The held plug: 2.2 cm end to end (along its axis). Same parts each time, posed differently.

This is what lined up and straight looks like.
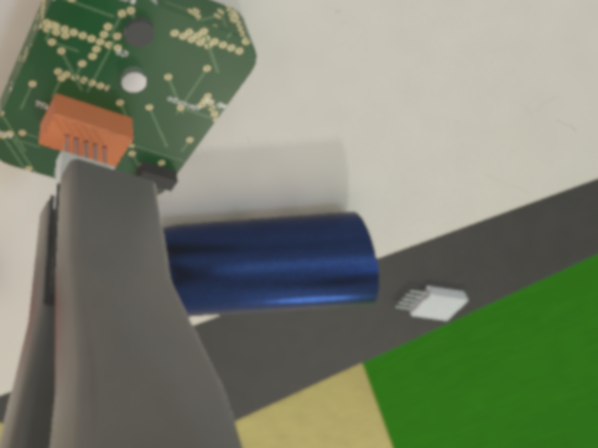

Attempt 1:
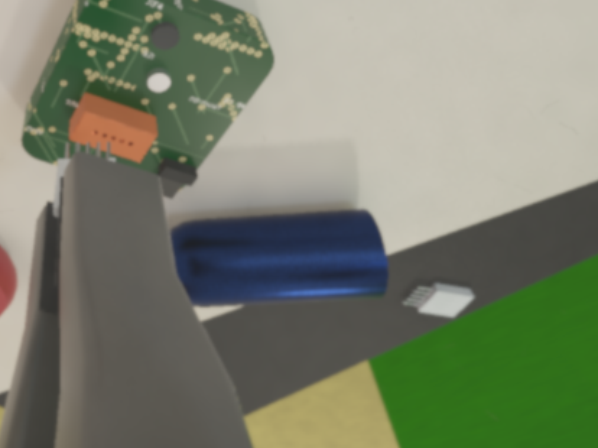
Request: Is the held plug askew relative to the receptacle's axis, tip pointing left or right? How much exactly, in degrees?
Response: right, 1.1°
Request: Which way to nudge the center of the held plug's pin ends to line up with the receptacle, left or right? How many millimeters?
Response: right, 6.4 mm
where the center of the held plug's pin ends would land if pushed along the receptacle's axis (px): (88, 121)

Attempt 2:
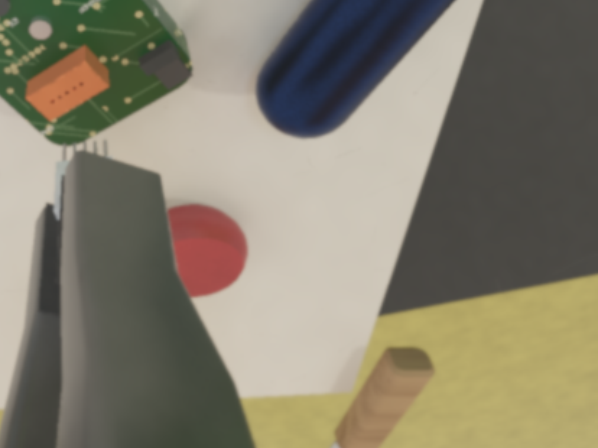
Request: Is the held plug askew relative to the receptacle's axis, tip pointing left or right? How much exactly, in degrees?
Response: left, 0.9°
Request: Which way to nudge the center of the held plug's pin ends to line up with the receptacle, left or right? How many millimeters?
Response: left, 5.0 mm
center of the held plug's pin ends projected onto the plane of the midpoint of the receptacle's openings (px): (85, 89)

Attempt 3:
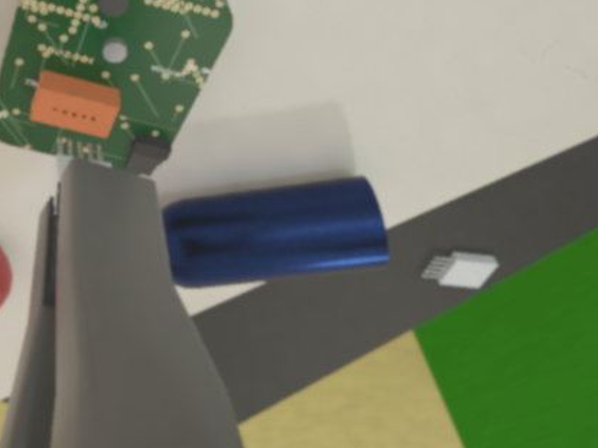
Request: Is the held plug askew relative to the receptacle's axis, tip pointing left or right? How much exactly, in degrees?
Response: left, 6.4°
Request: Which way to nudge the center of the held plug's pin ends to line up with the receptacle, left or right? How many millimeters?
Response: left, 1.7 mm
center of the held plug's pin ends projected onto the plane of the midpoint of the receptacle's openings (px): (80, 120)

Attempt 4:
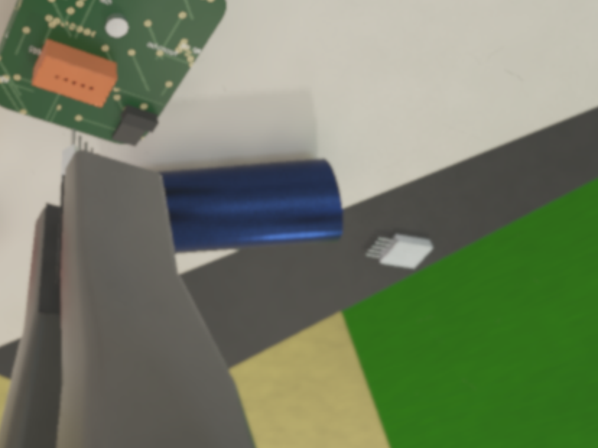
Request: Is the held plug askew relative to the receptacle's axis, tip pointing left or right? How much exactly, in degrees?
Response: right, 0.3°
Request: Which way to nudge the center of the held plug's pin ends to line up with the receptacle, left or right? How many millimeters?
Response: left, 3.4 mm
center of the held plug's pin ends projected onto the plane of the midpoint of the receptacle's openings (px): (86, 86)
